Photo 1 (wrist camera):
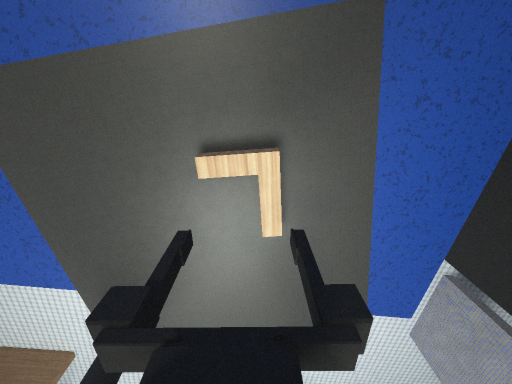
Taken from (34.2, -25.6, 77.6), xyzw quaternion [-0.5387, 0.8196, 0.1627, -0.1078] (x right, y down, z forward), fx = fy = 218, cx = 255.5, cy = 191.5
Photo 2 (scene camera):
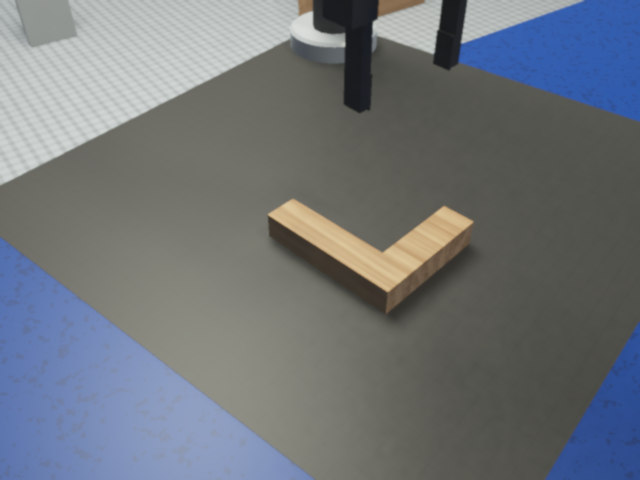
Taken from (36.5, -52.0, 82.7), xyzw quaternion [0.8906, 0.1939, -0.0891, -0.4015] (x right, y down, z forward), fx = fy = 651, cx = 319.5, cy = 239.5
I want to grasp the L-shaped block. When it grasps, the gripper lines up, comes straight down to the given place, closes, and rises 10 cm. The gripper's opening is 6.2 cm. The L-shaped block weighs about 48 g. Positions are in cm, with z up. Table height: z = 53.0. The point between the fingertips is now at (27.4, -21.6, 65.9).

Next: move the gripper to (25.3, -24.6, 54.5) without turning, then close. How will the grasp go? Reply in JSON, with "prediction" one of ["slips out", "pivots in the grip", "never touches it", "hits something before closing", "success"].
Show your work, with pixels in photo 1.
Open fingertips: (252, 184) and (306, 183)
Their height above the table: 1.5 cm
Way in: clear.
The fingers overlap it by 0.4 cm from their tips.
Width at the pads: 2.4 cm
Once gripped, the pads press on it head-on.
Weight: about 48 g
Center of mass: (254, 182), 1.7 cm horizontally from the middle of where it's gripped
The pads can hold that.
Answer: {"prediction": "success"}
